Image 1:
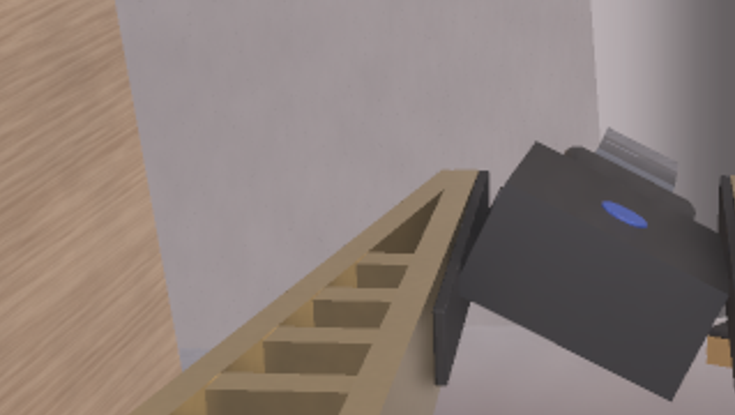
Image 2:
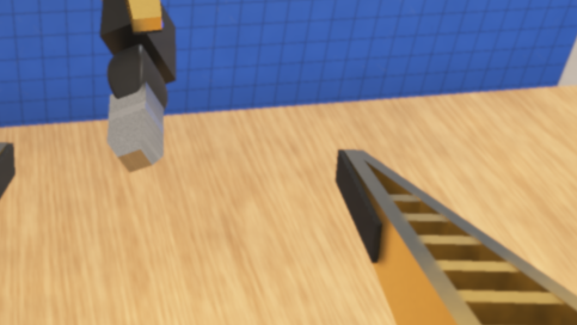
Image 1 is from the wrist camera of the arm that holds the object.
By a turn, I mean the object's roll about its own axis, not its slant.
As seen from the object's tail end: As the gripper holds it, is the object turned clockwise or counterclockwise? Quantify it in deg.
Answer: 26° clockwise

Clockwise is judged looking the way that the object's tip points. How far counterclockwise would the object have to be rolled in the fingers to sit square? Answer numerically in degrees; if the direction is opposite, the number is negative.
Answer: 26

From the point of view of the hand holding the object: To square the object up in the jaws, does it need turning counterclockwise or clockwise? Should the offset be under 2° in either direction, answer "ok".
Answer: Counterclockwise

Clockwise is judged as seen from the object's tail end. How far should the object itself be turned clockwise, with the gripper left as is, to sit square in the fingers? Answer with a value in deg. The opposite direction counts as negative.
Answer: -26
